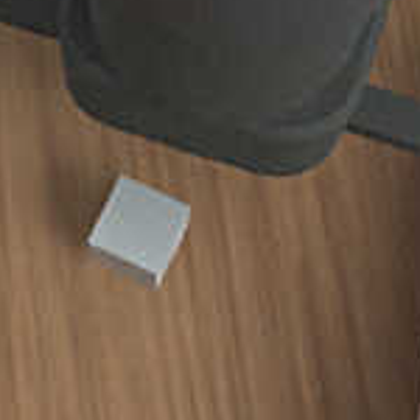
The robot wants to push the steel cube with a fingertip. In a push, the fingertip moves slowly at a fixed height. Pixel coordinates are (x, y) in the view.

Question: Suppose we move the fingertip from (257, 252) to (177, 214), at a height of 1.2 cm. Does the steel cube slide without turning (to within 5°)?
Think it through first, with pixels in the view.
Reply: In the view, it goes mostly left.
The center of mass is at (138, 234).
The push's line passes above the center of mass.
Pushing left, above the center of mass, turns it counterclockwise.
Answer: No.
